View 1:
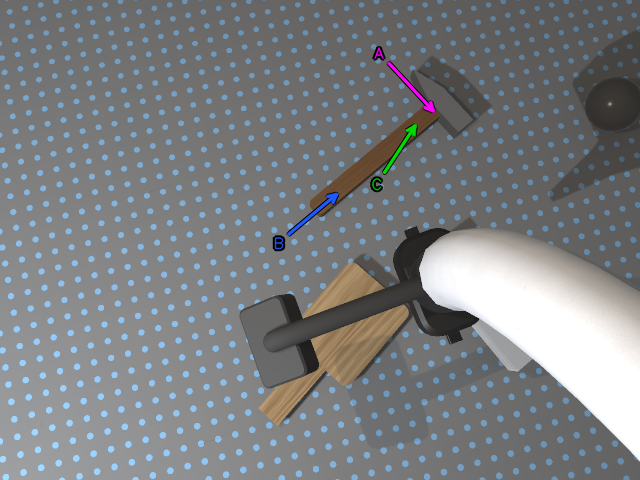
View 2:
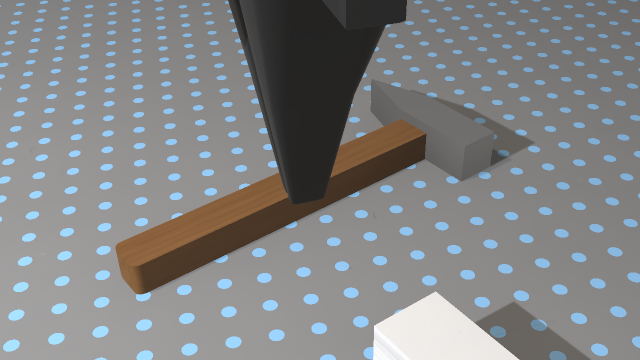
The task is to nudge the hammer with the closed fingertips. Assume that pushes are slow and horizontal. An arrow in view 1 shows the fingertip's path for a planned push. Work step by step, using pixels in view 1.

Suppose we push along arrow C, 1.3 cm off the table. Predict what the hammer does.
Center of mass: (434, 112)
Path: (384, 172) to (414, 126)
Looking along the push, its line passes 1.0 cm left of the center of mass.
Pushing on the left turns it clockwise.
Answer: It slides, and turns clockwise by about 20° (seen from above).
